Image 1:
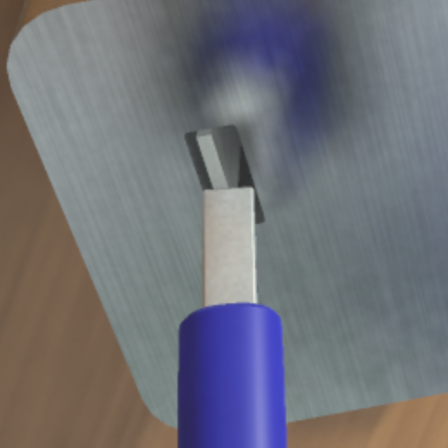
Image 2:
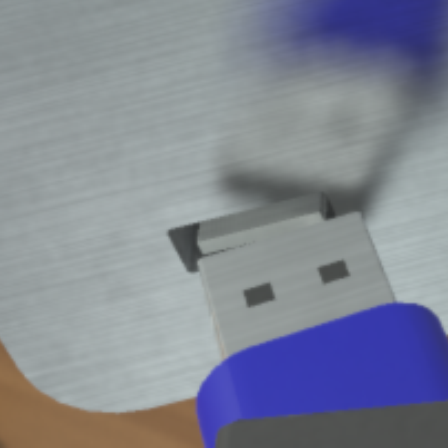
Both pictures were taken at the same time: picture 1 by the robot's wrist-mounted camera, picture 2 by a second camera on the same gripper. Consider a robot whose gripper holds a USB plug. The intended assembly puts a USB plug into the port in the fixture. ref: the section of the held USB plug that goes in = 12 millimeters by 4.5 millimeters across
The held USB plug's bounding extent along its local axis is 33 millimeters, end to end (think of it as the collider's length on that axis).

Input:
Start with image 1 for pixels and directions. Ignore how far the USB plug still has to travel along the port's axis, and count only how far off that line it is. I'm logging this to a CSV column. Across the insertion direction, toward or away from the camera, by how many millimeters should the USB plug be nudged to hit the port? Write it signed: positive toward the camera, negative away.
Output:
2.3
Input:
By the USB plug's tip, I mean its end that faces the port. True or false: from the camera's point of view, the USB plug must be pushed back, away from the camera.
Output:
False
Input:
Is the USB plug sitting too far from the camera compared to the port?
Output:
Yes
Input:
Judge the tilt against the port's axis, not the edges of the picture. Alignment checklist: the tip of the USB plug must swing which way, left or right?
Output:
right
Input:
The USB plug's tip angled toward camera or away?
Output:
toward
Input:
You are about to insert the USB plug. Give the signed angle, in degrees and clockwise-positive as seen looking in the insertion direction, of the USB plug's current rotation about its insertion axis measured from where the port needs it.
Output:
+12.3°
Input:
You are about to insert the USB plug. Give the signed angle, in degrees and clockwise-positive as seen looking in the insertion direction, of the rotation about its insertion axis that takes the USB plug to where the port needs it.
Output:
-12.3°
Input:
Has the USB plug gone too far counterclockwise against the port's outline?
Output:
No
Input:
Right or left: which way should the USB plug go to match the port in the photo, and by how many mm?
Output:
Left, 0.7 mm
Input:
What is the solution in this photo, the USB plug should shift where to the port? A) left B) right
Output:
A
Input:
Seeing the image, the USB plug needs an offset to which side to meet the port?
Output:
The left
